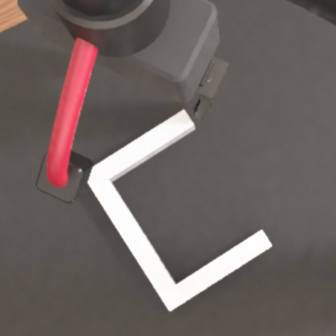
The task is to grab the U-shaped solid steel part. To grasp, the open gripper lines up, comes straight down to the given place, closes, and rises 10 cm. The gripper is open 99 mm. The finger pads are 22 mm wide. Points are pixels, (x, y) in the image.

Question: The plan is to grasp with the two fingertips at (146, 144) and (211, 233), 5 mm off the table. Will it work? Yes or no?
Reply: No
